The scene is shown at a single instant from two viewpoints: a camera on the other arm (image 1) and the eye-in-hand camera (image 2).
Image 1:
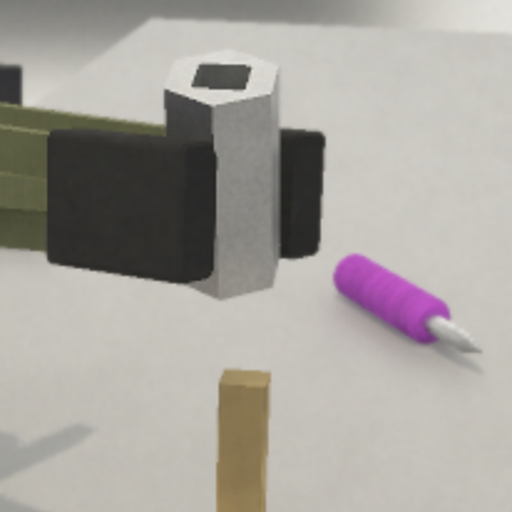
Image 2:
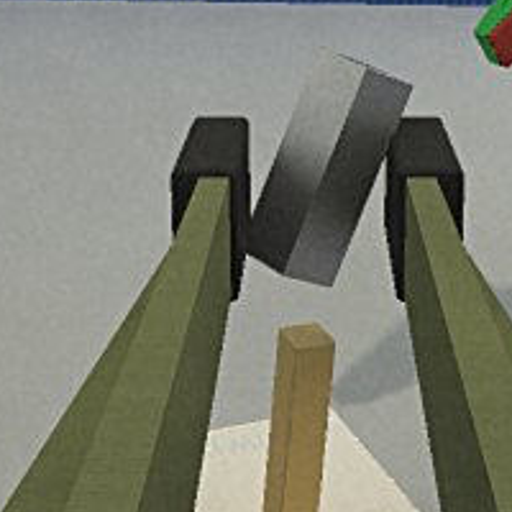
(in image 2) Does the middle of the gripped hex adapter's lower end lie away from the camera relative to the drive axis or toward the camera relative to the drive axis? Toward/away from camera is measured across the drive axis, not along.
Toward
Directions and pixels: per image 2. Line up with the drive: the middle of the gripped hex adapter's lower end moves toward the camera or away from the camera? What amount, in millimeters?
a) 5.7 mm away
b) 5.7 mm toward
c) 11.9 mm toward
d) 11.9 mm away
a
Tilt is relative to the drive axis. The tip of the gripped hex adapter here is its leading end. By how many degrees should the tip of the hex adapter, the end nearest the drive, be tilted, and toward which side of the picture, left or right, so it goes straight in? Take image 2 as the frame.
17° to the right
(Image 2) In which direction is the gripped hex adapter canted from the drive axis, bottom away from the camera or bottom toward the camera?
Toward
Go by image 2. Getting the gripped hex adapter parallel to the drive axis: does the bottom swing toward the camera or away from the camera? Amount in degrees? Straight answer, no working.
8° away
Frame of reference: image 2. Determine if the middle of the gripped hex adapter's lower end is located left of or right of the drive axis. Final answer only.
Left
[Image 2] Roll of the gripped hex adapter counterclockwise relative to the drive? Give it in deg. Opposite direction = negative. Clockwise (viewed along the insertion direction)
-1
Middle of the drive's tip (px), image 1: [244, 377]
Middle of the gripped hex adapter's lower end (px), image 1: [228, 269]
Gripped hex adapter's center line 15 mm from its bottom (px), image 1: [224, 172]
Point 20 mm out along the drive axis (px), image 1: [248, 231]
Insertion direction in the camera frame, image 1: [-0.03, 0.94, 0.34]
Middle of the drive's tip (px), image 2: [307, 335]
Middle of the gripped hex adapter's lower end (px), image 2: [286, 262]
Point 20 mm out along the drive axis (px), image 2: [320, 201]
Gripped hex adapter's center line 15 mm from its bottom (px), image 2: [328, 158]
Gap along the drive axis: 13.1 mm
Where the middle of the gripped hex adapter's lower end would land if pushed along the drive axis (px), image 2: [278, 352]
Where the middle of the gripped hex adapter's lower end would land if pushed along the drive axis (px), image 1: [225, 362]
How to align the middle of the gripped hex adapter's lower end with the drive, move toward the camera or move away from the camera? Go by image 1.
Toward
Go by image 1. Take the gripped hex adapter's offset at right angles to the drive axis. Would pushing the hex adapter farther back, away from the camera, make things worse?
Yes
